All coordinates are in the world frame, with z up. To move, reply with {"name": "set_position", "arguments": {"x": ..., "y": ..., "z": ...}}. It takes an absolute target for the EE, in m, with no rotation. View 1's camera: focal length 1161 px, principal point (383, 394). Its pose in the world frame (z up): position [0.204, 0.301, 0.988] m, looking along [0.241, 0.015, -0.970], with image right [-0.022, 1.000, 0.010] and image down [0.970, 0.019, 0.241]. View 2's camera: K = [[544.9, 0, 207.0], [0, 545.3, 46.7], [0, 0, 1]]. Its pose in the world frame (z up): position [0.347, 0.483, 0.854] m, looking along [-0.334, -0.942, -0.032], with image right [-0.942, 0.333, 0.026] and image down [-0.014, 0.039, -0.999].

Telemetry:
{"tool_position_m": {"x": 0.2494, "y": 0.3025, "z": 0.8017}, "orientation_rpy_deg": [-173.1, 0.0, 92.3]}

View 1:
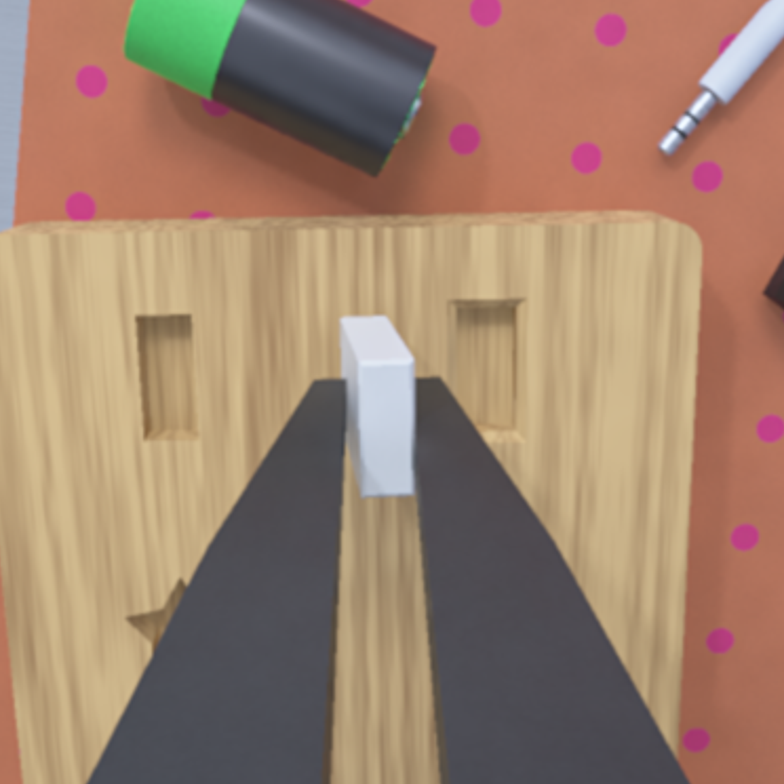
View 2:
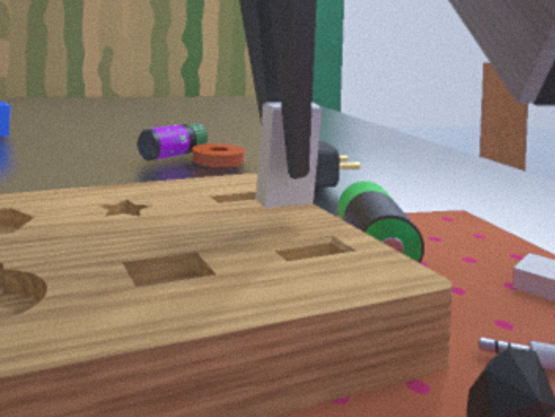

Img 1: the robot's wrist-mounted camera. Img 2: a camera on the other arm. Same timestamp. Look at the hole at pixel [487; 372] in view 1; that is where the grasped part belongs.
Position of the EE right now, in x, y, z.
{"x": 0.2494, "y": 0.3025, "z": 0.8017}

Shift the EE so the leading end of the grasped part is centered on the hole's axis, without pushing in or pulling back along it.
{"name": "set_position", "arguments": {"x": 0.2506, "y": 0.3250, "z": 0.8017}}

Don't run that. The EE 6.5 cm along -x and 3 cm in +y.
{"name": "set_position", "arguments": {"x": 0.1844, "y": 0.3325, "z": 0.8017}}
